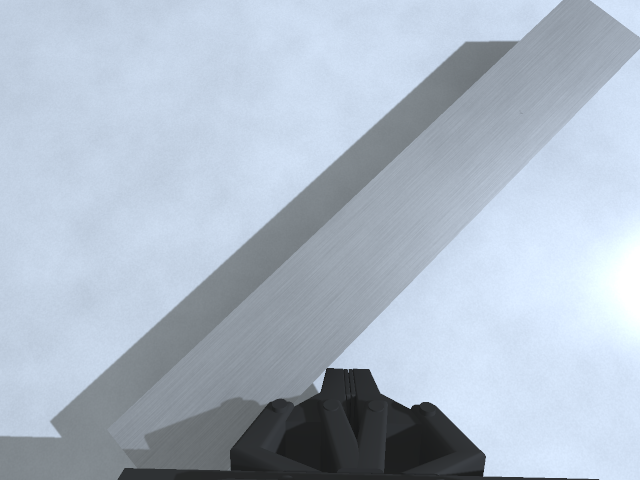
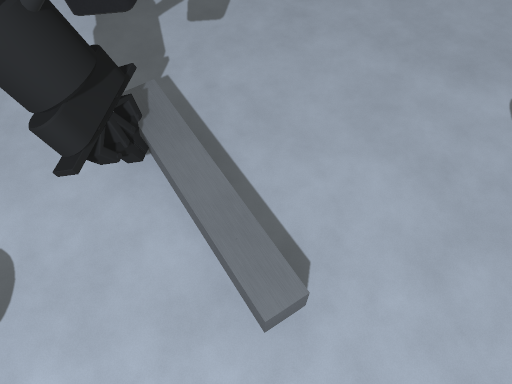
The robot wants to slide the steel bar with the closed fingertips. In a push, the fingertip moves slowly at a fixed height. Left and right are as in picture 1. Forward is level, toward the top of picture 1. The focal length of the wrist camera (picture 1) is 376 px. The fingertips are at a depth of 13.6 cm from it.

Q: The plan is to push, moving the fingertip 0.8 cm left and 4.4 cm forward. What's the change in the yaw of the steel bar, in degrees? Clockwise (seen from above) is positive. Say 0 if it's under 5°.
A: 16

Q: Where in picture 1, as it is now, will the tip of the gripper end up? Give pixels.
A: (325, 269)

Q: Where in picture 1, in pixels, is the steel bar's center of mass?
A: (398, 224)
